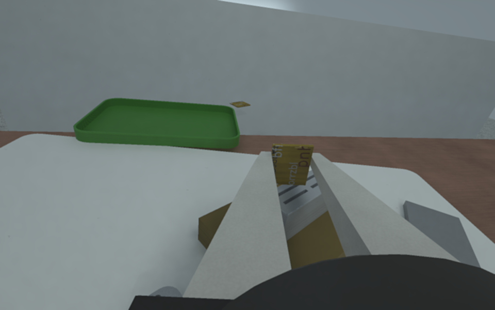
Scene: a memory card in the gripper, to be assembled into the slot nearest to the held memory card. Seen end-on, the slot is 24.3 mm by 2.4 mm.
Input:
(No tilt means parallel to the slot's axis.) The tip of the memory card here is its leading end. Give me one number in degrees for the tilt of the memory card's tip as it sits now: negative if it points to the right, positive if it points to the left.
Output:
-3°
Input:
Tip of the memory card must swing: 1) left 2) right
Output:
1
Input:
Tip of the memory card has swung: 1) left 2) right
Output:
2
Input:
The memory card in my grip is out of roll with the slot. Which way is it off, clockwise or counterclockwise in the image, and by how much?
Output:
Clockwise, by 44°.
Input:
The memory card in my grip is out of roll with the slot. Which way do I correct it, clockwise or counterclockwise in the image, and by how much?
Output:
Counterclockwise, by 44°.
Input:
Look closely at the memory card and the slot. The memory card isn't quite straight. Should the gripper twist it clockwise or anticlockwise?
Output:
anticlockwise
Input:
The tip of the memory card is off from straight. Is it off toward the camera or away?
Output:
away
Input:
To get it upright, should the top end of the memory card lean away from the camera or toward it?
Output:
away
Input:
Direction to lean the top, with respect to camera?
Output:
Away from the camera.
